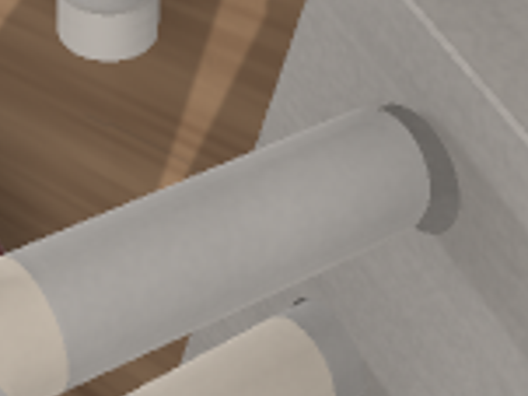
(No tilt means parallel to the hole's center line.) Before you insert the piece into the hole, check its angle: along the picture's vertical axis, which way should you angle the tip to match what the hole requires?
Up
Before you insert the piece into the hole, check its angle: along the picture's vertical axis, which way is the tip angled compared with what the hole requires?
Down
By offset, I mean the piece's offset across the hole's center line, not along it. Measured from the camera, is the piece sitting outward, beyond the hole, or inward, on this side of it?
Inward
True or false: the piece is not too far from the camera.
True
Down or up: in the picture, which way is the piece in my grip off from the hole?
up
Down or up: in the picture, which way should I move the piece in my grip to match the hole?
down
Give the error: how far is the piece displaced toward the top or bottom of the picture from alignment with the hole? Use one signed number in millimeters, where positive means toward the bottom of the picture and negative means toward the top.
-1 mm
